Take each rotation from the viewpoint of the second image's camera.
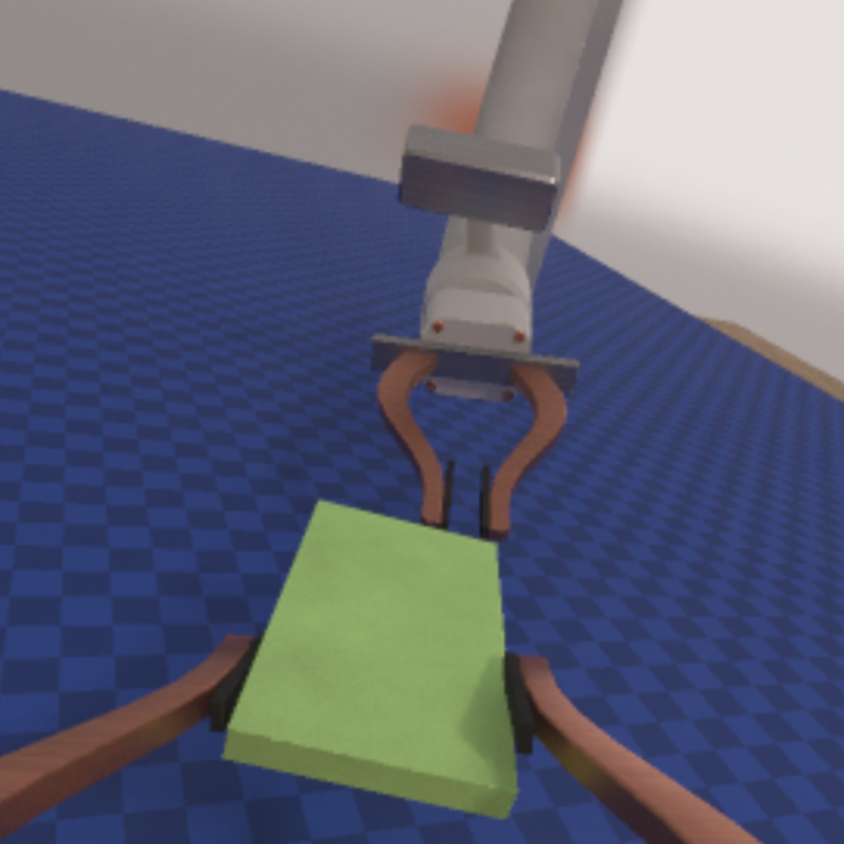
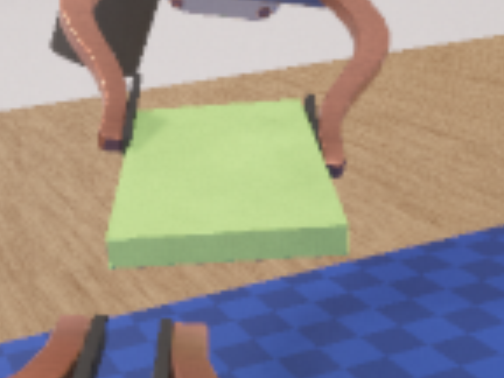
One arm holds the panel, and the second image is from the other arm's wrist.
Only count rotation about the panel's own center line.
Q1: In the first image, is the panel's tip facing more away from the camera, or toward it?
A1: Away
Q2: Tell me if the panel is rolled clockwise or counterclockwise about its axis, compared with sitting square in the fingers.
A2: Counterclockwise
